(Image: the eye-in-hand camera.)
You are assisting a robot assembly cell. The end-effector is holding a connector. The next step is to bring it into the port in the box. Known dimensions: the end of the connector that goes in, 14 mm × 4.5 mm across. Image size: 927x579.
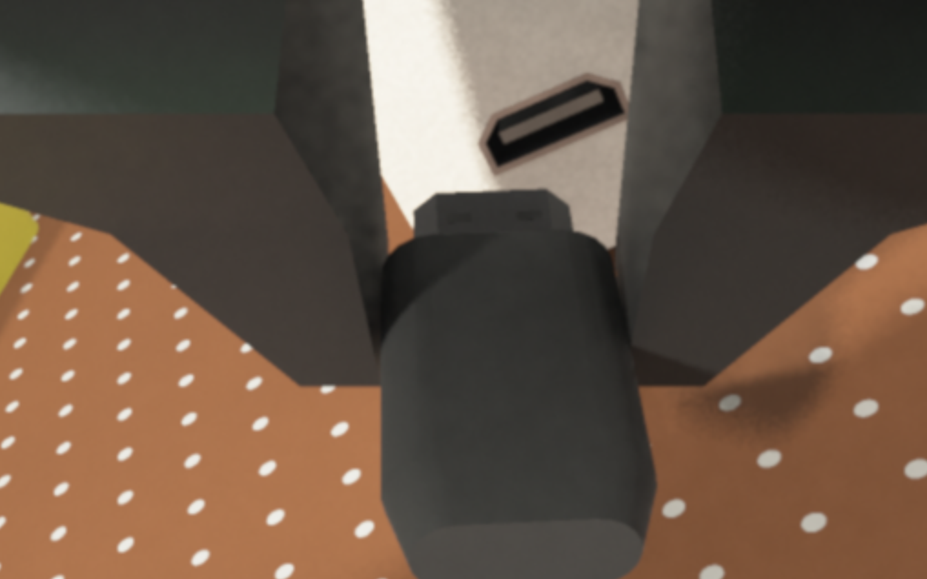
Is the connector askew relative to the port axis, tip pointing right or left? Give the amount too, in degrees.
Left, 2°
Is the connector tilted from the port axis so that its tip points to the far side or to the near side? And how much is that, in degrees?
Near side, 5°
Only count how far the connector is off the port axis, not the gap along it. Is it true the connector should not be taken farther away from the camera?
No
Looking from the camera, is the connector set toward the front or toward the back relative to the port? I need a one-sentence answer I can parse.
It is set toward the front.
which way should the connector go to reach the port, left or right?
right
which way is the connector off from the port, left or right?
left
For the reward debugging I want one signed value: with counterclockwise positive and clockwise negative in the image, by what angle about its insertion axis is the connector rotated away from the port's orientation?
-24°
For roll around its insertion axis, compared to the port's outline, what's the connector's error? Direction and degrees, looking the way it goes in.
Clockwise 24°
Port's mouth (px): [551, 120]
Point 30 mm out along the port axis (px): [569, 278]
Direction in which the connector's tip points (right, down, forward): [-0.07, -0.72, 0.69]
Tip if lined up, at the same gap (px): [564, 230]
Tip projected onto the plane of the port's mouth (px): [486, 101]
